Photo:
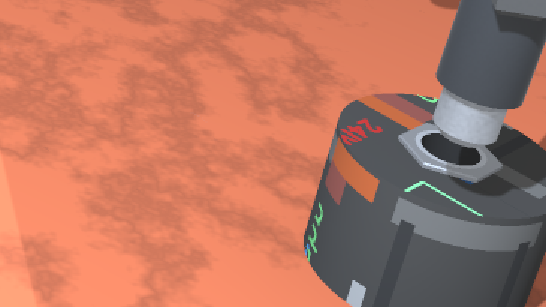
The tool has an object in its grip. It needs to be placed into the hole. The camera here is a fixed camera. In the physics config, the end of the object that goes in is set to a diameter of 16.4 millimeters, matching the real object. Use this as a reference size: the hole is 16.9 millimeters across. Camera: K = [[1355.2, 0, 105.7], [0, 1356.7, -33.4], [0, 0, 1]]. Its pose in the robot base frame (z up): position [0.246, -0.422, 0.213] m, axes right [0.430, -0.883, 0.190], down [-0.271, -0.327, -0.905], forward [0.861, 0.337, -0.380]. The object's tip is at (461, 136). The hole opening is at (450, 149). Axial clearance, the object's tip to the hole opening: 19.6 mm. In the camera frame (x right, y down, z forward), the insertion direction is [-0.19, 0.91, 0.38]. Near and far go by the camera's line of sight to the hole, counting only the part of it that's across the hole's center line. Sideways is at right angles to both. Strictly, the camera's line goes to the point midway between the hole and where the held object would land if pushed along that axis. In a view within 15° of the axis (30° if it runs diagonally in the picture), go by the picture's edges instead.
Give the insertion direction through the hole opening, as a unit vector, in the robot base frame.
[0.00, 0.00, -1.00]
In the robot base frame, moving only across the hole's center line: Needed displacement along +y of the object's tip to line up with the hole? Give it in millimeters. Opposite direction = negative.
3.8
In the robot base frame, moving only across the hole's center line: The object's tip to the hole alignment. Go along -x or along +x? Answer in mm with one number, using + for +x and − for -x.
31.0
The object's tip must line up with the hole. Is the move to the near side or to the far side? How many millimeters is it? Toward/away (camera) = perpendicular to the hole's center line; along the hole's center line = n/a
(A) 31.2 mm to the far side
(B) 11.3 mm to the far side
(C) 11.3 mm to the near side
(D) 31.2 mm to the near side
A
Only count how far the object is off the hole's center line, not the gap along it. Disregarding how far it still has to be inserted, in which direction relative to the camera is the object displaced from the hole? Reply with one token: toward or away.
toward
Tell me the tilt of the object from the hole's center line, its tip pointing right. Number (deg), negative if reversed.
-1
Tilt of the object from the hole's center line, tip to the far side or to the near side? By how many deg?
2° to the near side
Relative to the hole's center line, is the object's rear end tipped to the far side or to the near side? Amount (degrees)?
2° to the far side
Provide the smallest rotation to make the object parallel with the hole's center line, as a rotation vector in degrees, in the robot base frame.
[-1, -2, 0]
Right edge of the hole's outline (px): (480, 159)
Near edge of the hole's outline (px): (446, 162)
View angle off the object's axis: 67°
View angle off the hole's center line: 64°
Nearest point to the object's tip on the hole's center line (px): (471, 88)
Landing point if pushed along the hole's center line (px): (439, 201)
